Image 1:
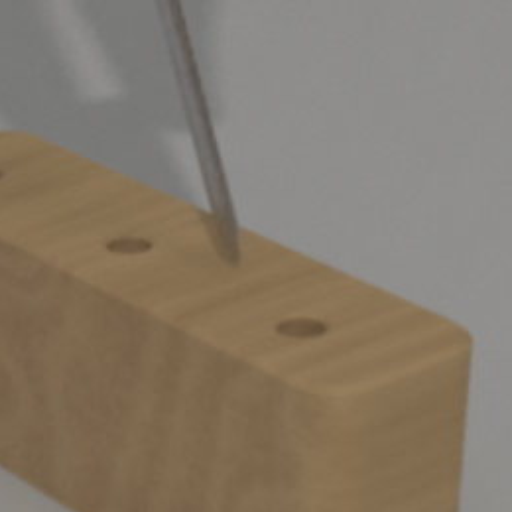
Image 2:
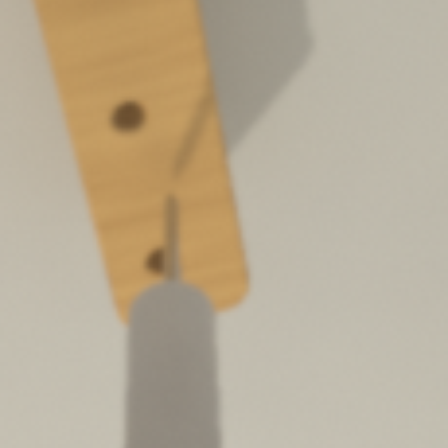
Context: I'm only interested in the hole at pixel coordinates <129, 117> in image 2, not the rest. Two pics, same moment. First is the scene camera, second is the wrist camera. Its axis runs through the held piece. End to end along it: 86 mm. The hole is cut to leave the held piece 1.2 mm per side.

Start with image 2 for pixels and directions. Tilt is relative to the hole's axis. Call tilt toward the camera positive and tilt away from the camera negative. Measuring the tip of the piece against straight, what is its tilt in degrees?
-14°

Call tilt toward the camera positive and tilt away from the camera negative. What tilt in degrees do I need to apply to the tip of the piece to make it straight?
+14°

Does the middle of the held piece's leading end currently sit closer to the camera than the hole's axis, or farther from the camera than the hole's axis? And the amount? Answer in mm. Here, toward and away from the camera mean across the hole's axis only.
farther, 12.2 mm

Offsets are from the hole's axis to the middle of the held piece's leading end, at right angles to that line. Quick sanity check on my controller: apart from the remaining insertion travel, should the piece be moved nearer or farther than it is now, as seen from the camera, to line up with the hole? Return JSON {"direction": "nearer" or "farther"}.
{"direction": "nearer"}

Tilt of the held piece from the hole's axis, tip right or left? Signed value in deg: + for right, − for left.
+7

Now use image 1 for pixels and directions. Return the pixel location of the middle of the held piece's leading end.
(236, 260)

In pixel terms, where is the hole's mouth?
(129, 243)

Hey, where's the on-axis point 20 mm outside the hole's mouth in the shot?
(129, 46)

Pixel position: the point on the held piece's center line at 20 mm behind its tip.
(183, 59)

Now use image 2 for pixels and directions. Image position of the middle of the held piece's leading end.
(171, 193)

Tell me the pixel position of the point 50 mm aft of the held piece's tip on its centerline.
(172, 403)

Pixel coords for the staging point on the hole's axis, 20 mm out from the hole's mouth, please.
(158, 219)

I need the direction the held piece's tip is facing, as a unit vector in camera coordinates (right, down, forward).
[-0.02, -0.58, 0.82]

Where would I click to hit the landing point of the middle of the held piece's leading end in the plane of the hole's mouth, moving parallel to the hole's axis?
(169, 186)

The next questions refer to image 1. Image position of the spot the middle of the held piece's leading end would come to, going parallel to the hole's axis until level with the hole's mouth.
(235, 273)
